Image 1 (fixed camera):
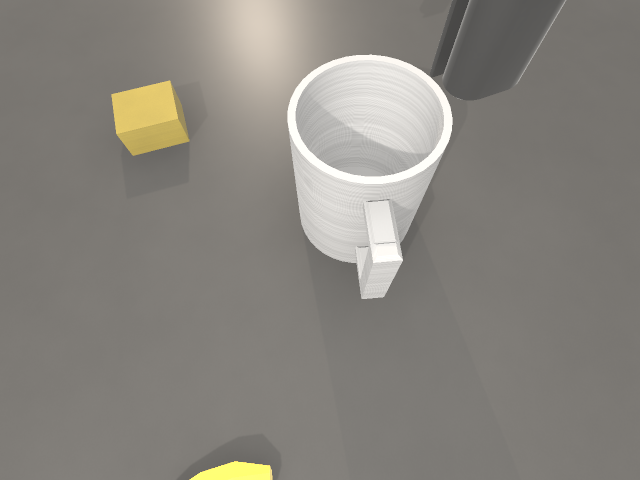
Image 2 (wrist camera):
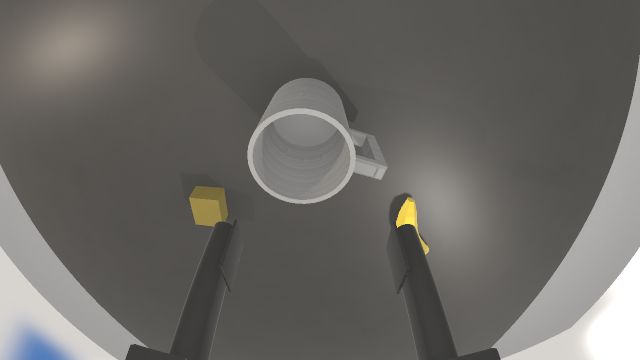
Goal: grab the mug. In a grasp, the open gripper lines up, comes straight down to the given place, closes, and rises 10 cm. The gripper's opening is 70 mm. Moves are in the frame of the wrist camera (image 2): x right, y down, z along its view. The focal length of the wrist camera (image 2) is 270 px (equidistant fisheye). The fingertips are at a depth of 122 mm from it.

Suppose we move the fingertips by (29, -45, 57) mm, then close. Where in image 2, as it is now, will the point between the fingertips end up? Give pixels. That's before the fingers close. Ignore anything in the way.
(359, 151)

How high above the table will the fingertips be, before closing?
81 mm

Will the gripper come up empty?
No.

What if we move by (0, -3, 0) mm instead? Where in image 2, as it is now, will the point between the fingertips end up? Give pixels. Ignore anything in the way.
(314, 230)

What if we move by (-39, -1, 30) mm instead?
(248, 222)
